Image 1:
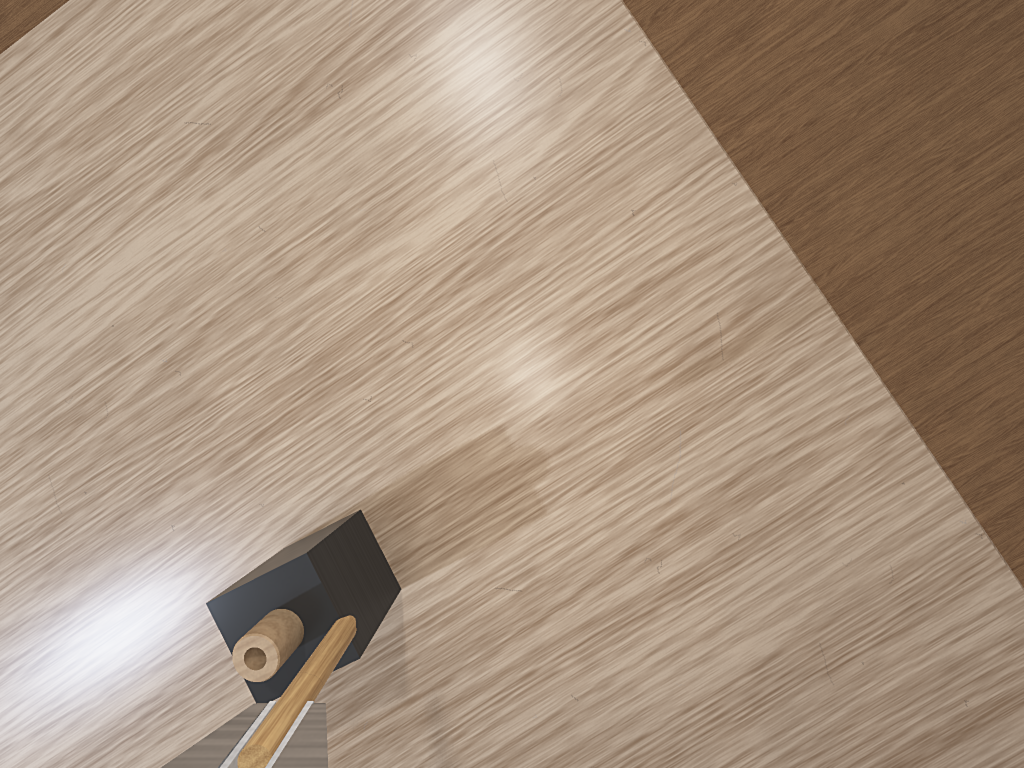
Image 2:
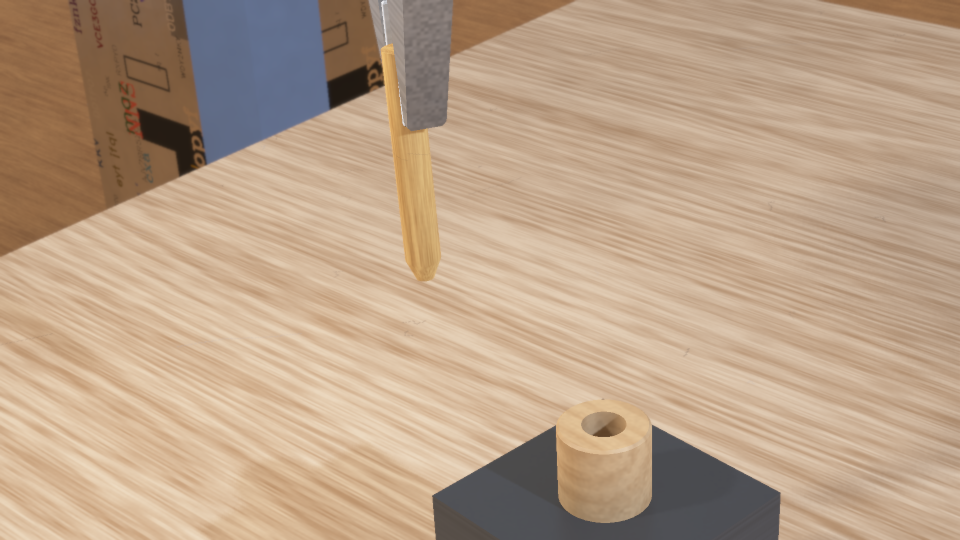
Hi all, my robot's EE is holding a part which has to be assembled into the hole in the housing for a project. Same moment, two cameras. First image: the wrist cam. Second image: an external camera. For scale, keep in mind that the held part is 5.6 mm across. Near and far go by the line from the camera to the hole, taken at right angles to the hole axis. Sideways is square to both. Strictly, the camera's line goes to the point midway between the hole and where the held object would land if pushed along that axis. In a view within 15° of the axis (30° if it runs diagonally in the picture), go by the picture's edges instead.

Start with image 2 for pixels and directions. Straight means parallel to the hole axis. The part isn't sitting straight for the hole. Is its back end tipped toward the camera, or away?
Away

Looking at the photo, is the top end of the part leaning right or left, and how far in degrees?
Left, 1.8°

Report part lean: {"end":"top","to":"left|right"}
{"end":"top","to":"left"}

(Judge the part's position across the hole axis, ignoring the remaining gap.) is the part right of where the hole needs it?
no

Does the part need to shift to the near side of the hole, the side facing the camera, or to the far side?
near

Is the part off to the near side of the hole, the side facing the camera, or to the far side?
far

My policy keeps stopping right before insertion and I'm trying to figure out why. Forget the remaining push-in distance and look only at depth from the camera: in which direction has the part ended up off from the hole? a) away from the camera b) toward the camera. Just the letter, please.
a
